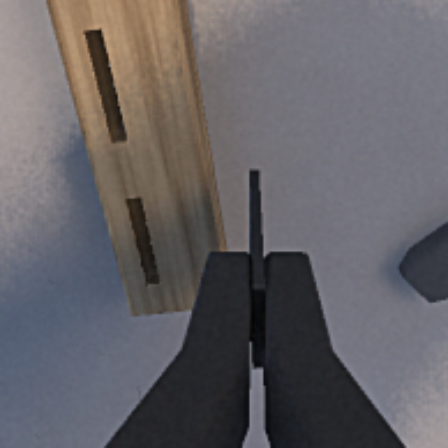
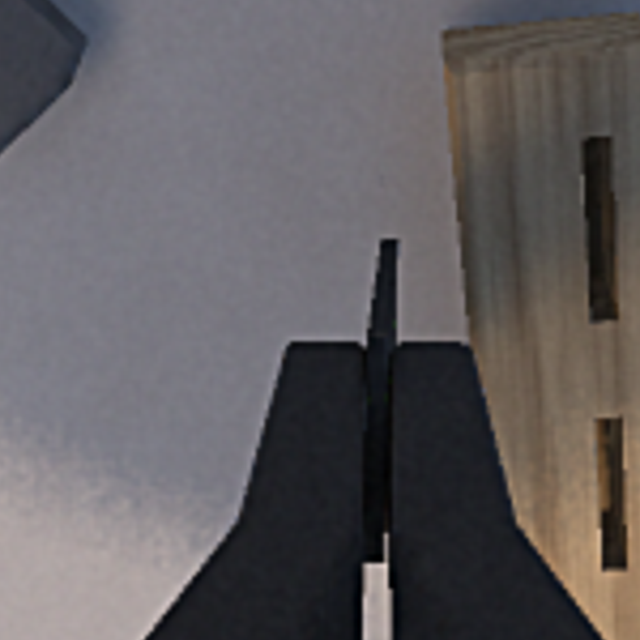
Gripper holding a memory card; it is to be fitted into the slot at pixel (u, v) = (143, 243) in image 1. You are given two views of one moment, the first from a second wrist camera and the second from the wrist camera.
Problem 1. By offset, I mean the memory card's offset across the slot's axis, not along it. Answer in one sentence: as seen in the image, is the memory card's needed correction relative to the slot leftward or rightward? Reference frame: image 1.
Its needed correction is leftward.
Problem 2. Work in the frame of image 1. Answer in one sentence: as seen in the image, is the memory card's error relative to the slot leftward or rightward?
Its error is rightward.
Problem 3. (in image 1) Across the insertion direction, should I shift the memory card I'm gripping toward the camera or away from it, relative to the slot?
I should shift it away from the camera.
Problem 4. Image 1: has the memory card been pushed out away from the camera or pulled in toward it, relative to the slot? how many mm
pulled in toward the camera, 15.5 mm
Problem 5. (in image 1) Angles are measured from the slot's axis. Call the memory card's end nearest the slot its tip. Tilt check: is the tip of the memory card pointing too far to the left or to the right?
left
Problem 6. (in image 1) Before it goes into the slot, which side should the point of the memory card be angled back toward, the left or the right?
It should be angled back toward the right.
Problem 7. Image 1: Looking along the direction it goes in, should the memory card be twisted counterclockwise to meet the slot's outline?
Yes.
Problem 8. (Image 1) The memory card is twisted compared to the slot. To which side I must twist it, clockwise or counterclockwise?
Counterclockwise
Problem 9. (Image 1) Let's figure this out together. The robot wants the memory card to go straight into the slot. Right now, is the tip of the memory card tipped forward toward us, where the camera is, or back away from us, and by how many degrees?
Forward toward us, 9 degrees.
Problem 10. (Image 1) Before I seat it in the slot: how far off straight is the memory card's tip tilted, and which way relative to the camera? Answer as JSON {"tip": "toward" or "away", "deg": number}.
{"tip": "toward", "deg": 9}
